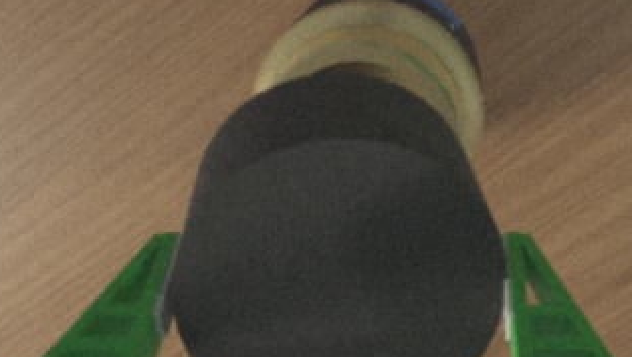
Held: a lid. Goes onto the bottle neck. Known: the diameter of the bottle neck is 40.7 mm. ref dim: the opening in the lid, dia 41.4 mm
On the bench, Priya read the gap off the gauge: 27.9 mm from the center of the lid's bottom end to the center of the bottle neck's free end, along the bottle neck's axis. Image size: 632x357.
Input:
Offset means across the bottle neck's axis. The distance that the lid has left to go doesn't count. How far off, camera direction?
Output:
2 mm too far from the camera.
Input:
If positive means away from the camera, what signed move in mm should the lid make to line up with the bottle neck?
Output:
-2 mm
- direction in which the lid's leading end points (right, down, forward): [-0.14, -0.36, 0.92]
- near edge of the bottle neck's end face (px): (389, 51)
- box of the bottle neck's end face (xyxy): [258, 45, 458, 237]
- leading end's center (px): (336, 202)
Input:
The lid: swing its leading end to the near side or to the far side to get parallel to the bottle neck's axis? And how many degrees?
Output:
far side, 2 degrees
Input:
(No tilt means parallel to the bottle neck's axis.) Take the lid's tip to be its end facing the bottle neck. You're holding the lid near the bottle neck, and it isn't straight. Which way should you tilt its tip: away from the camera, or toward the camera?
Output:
away
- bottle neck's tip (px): (358, 144)
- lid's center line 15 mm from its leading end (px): (339, 246)
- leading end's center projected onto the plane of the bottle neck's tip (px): (354, 151)
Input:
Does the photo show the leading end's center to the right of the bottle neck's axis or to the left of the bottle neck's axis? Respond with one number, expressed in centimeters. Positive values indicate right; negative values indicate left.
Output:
0.0
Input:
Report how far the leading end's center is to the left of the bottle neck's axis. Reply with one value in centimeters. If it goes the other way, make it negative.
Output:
0.0
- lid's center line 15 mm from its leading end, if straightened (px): (324, 238)
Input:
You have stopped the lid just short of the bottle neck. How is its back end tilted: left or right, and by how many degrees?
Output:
Right, 10°
